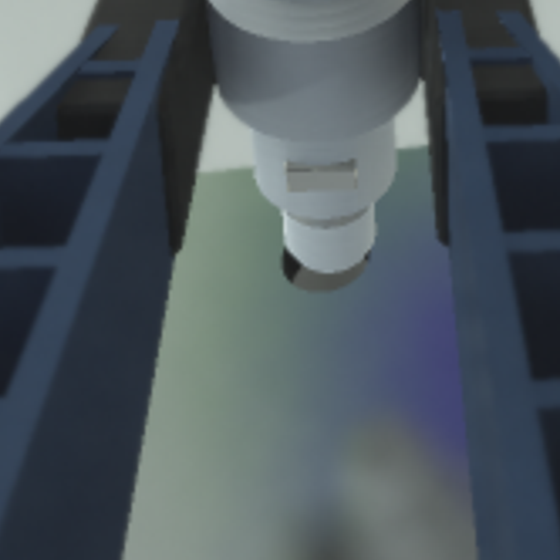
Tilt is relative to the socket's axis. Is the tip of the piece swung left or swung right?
It's swung left.

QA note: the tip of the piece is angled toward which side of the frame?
Left

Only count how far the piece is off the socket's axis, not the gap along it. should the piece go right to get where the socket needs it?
no

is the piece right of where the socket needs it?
yes

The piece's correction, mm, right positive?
-0.9 mm

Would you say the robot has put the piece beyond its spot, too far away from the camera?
No
